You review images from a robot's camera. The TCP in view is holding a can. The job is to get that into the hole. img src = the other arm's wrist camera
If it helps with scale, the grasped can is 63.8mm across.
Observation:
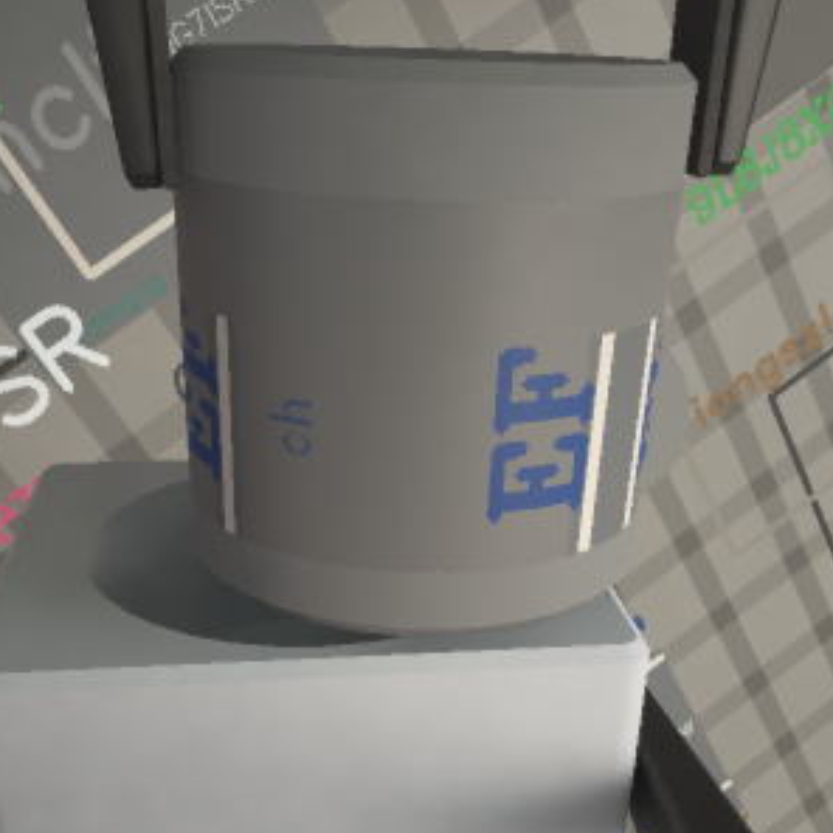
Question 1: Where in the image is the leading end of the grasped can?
[411, 542]
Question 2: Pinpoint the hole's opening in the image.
[310, 539]
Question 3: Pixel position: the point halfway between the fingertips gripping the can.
[437, 177]
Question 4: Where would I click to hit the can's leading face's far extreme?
[404, 473]
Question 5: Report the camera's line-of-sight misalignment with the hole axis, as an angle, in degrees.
66°
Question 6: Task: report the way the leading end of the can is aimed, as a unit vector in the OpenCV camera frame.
[-0.03, 0.88, 0.48]
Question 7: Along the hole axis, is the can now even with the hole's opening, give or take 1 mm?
Yes
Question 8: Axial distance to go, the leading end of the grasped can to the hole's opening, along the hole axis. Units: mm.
1.0 mm
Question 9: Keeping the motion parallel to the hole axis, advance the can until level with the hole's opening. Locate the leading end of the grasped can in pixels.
[411, 548]
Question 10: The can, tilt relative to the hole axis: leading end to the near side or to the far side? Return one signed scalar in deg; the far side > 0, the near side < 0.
-1
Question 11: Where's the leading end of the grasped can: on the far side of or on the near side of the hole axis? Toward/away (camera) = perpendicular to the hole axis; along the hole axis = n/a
Near side
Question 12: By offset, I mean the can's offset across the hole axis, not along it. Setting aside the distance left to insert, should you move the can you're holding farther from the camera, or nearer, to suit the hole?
Farther
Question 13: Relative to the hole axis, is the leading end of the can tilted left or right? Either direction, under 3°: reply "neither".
neither
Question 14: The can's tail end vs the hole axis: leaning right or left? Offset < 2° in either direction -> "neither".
neither
